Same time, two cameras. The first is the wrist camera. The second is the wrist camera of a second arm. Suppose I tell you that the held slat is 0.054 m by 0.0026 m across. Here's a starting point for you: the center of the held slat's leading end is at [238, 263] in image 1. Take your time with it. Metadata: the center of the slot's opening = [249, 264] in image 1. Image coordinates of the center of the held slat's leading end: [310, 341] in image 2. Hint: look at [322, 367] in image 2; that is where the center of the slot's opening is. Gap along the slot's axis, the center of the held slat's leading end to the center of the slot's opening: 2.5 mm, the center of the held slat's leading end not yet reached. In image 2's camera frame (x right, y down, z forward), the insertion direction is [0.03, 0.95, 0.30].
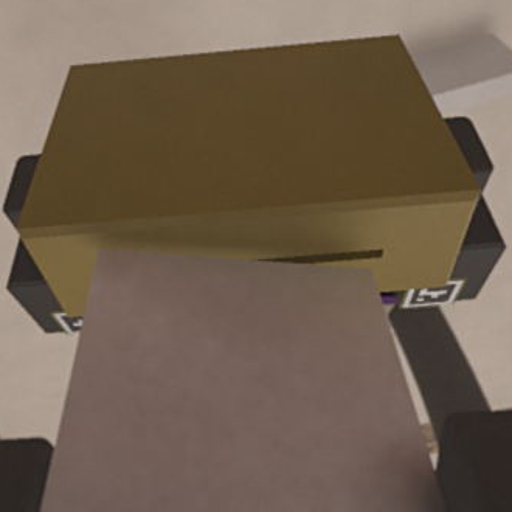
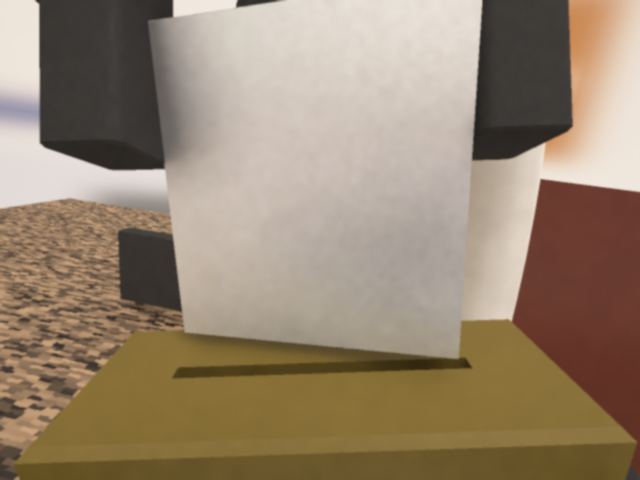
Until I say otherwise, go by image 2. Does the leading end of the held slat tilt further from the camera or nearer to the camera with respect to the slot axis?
nearer
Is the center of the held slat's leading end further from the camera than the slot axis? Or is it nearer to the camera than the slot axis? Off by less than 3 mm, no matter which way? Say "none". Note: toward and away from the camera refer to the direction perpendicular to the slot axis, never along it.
further
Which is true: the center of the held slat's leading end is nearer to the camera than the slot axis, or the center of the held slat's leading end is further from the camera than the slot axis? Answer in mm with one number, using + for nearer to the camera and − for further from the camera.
-5
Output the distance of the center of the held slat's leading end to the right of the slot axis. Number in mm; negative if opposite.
-2
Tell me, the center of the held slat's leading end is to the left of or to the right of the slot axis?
left
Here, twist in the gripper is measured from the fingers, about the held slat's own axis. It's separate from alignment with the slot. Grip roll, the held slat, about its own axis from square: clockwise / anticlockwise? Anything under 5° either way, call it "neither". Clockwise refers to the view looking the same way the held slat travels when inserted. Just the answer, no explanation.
clockwise
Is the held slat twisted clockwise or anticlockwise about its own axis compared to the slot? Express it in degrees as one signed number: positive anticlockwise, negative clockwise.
-14
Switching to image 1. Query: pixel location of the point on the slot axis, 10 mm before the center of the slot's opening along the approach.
[253, 308]
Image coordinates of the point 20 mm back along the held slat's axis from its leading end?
[243, 358]
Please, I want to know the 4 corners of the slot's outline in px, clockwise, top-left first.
[117, 271], [383, 249], [381, 257], [120, 279]
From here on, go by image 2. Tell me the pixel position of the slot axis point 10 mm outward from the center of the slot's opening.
[320, 320]
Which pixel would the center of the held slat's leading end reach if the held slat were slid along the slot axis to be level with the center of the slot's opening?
[310, 352]
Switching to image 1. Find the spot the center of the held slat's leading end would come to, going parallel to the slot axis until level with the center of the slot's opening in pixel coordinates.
[237, 252]
